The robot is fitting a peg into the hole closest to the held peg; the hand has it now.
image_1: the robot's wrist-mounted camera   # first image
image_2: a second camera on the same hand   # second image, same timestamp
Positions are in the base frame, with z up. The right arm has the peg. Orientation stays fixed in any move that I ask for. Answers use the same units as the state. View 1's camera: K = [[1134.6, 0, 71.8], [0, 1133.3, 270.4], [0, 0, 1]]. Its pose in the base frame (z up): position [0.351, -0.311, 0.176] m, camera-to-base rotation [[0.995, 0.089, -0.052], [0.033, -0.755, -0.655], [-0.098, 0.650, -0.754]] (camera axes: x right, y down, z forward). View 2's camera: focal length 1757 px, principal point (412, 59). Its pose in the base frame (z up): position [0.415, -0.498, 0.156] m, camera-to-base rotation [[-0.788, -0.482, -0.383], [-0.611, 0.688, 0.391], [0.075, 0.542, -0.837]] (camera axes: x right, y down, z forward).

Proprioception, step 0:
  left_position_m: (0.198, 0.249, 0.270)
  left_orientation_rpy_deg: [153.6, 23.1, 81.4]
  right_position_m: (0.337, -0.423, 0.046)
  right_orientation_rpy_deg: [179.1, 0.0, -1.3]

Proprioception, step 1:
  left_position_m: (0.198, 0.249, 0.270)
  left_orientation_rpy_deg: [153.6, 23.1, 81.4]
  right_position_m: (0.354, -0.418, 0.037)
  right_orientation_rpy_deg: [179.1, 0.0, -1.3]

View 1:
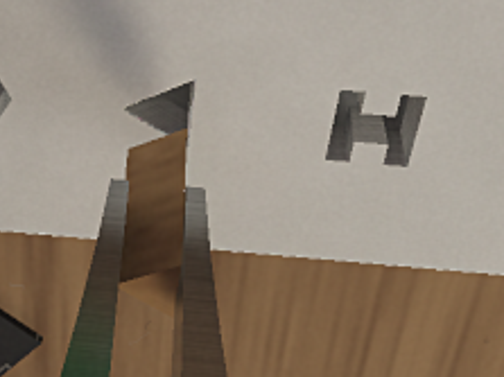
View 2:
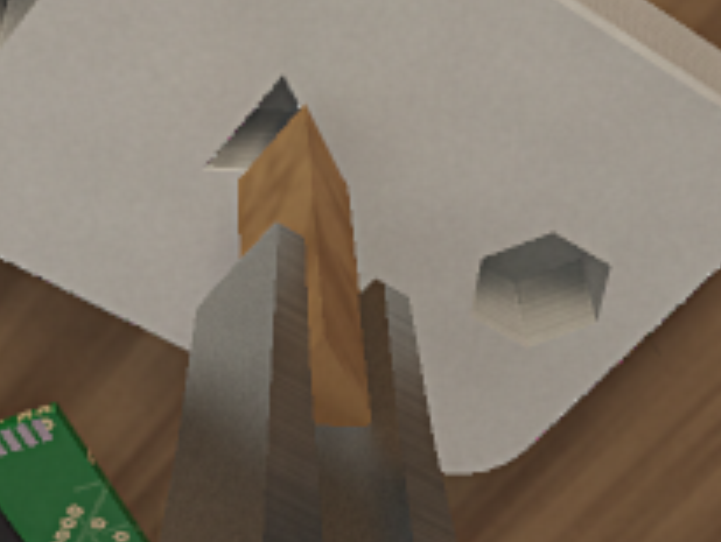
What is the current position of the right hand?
(0.354, -0.418, 0.037)

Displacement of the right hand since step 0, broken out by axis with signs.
(0.017, 0.005, -0.009)
